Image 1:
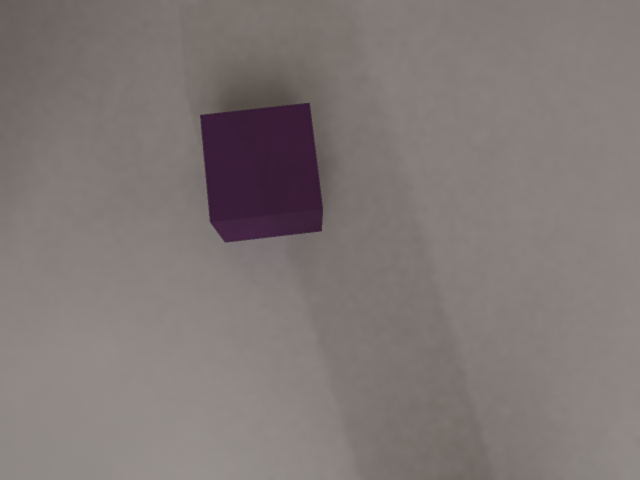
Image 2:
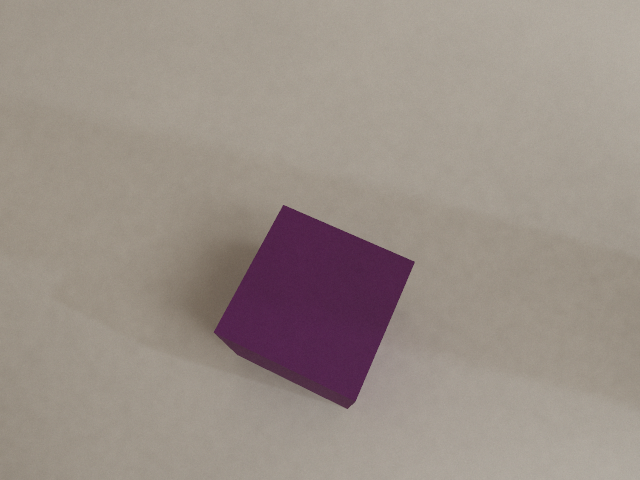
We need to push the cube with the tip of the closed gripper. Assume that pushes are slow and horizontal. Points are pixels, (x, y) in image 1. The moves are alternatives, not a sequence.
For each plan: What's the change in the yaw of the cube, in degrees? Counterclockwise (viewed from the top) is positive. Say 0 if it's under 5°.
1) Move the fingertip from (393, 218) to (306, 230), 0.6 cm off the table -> -27
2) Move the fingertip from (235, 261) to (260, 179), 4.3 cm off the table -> 0
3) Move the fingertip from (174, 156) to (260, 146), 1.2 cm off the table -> -44
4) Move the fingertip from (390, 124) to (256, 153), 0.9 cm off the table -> 49
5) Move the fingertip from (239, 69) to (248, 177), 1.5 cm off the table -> 26
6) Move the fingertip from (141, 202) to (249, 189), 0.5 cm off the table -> 0
